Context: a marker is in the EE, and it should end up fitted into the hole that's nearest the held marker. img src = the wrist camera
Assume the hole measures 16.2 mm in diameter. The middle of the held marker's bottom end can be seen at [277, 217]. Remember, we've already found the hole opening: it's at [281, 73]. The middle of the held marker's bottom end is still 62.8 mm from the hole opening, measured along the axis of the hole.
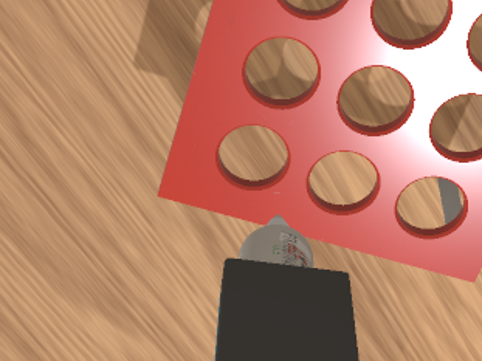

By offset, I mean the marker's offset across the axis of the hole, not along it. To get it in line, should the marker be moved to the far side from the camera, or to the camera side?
To the far side from the camera, 1.3 mm.

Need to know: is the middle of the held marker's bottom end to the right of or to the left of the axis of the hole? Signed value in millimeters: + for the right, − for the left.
0.3

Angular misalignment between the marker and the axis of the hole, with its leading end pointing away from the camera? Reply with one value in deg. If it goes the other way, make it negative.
16.7

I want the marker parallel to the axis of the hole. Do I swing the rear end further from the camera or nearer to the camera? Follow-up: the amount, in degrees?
Further, 16.7 deg

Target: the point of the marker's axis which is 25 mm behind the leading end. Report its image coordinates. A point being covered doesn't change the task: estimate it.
[275, 258]

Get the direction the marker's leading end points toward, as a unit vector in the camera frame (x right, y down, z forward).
[0.02, -0.35, 0.94]

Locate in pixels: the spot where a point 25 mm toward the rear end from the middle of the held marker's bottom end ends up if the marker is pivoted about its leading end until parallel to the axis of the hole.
[275, 298]

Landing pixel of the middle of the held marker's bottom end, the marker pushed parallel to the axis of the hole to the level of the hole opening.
[282, 68]

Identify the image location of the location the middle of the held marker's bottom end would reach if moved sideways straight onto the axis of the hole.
[276, 223]

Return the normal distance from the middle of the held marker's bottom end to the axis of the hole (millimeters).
1.3 mm
